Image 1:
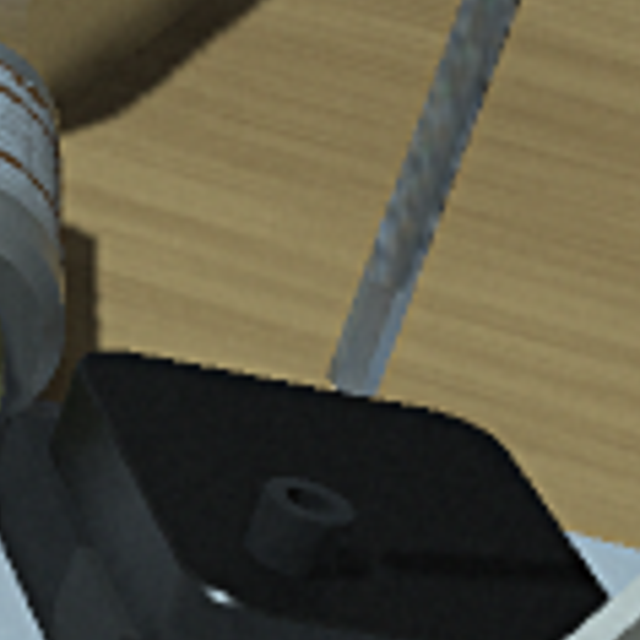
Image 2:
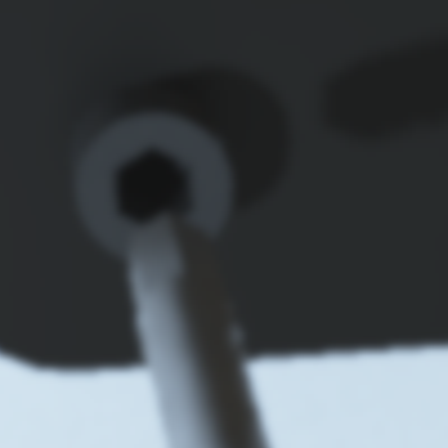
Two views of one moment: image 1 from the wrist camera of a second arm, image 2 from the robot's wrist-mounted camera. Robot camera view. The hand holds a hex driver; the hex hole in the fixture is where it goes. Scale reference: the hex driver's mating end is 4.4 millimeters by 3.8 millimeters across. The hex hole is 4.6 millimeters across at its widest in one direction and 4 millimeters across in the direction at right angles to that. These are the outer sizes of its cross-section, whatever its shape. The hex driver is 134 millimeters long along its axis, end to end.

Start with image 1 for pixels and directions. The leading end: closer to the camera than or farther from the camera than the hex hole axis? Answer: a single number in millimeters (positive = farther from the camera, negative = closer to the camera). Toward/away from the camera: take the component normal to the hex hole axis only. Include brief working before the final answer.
Image 1: leading end at [350, 387], hex hole at [309, 500]
Image 2: leading end at [169, 253], hex hole at [154, 189]
Let g be the gap along the axis, d the offset away from image 1's camera, and s the offset to the right in image 1
s ≈ -0.1 mm
In image 1 it looks 9.8 mm out along the axis: 0.93 g + 0.38 d = 9.8
In image 2 it looks 3.1 mm out along the axis: 0.3 g - 0.78 d + 0.54 s = 3.1
Solving: g = 10.5 mm, d = 0.0 mm
So: 0.0
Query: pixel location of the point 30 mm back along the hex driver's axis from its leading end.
[472, 53]
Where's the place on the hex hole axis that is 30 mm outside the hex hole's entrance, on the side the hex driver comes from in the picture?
[428, 174]
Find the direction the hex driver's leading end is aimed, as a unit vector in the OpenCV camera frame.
[-0.33, 0.86, 0.40]
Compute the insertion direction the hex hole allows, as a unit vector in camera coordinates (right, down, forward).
[-0.33, 0.86, 0.40]
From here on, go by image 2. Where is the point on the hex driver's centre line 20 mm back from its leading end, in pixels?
[205, 393]
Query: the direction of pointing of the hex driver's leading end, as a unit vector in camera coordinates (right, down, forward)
[-0.19, -0.46, 0.87]
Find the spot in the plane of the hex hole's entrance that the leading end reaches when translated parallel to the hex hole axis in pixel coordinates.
[153, 188]
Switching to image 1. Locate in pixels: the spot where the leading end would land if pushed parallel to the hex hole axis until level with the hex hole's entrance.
[309, 500]
